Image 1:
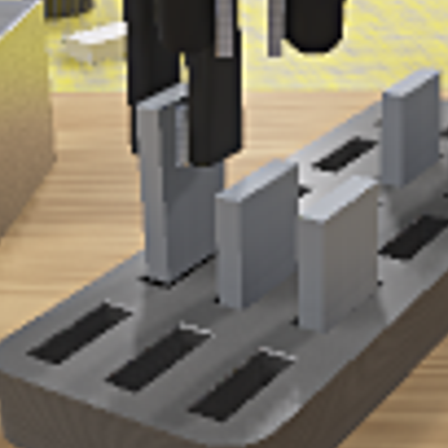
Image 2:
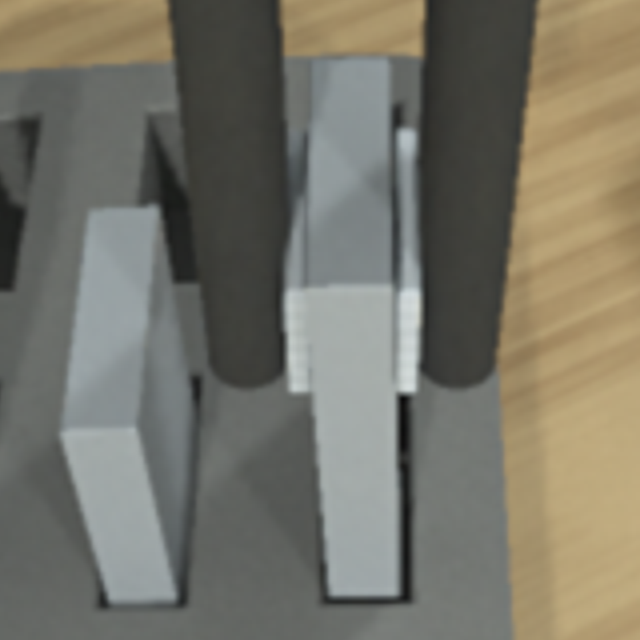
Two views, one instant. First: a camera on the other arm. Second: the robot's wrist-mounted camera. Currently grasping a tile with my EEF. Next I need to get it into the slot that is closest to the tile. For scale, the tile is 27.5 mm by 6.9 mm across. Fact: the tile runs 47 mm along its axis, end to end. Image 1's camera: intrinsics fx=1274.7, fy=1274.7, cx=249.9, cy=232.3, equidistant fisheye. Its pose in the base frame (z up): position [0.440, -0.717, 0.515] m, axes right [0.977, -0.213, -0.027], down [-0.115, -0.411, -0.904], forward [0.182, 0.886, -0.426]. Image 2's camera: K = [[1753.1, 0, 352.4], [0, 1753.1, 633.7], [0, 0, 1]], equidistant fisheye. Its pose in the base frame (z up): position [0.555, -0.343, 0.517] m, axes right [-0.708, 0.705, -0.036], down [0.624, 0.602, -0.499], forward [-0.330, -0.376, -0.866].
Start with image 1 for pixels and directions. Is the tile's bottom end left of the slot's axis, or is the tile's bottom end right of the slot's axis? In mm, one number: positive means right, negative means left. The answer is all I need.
0.6
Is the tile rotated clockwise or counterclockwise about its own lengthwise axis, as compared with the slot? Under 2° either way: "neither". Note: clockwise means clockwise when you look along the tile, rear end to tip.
neither
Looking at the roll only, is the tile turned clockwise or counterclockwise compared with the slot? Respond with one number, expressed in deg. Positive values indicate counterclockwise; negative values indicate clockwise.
0
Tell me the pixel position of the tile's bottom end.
[188, 260]
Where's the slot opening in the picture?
[186, 261]
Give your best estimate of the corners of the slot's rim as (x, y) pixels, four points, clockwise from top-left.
[138, 279], [204, 236], [232, 243], [167, 288]
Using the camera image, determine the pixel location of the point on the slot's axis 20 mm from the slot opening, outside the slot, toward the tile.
[182, 191]
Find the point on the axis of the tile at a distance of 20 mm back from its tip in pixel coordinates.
[184, 190]
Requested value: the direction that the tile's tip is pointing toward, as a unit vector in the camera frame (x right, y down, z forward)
[0.03, 0.91, 0.42]
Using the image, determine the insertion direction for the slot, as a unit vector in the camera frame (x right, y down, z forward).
[0.03, 0.90, 0.43]
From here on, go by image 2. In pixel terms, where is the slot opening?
[366, 480]
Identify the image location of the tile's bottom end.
[364, 483]
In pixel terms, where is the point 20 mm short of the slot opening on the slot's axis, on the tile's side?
[360, 360]
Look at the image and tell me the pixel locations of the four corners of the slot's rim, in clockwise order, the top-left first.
[324, 370], [408, 368], [412, 601], [321, 602]
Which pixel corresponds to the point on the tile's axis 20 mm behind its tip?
[358, 364]
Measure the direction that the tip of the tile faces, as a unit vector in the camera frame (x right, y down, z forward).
[0.03, 0.50, 0.87]
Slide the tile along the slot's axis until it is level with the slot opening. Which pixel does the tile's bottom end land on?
[364, 484]
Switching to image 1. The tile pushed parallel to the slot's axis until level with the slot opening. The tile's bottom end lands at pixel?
[188, 260]
